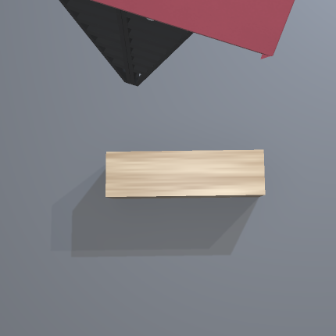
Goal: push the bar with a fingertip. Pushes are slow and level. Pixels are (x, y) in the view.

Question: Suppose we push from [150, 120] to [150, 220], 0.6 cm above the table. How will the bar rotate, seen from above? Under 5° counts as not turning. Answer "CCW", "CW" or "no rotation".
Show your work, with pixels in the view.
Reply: In the view, it goes mostly down.
The center of mass is at [185, 175].
The push's line passes left of the center of mass.
Pushing down, left of the center of mass, turns it counterclockwise.
Answer: CCW
